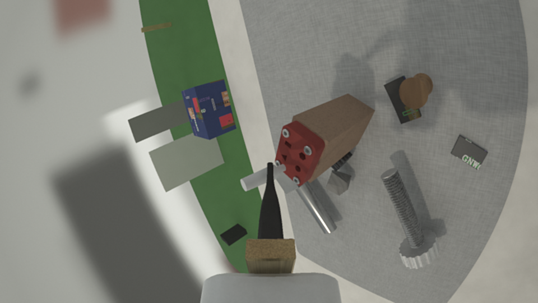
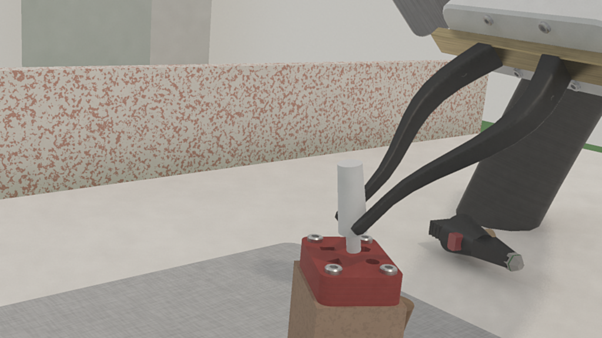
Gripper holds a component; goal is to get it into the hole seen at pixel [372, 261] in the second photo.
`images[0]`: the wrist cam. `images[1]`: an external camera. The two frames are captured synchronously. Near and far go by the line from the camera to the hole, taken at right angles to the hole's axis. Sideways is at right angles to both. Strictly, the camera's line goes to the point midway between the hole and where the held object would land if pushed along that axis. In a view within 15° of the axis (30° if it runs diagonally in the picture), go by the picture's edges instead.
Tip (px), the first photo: (283,167)
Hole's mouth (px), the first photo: (297,168)
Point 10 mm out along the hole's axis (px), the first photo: (289,174)
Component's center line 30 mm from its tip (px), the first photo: (251,181)
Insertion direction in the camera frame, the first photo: [0.74, -0.39, 0.55]
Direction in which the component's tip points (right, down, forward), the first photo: [0.84, -0.33, 0.44]
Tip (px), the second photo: (353,250)
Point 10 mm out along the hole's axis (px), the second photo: (375,238)
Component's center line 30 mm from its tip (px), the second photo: (350,178)
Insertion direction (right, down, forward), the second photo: [-0.08, 0.97, 0.25]
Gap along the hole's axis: 5.8 mm
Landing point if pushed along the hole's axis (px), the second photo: (352,264)
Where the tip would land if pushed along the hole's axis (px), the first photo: (288,164)
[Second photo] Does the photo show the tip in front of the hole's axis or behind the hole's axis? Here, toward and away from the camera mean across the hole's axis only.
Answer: In front
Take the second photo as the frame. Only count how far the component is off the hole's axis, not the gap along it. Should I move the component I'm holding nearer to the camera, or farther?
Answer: I should move it farther.
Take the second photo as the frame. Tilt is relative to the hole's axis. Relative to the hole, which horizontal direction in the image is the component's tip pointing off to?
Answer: Right
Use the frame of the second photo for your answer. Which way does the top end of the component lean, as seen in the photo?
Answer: Left
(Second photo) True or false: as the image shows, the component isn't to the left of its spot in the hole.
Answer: False
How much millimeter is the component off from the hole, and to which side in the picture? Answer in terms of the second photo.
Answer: 7.8 mm to the left
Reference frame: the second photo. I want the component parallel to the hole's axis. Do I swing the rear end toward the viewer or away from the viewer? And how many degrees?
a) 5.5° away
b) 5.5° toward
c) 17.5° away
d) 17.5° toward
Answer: a
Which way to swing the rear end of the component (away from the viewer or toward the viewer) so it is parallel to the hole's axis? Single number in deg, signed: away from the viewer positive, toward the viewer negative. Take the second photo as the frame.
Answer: 5.5
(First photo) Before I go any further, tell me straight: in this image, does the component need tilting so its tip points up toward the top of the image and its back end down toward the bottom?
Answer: Yes
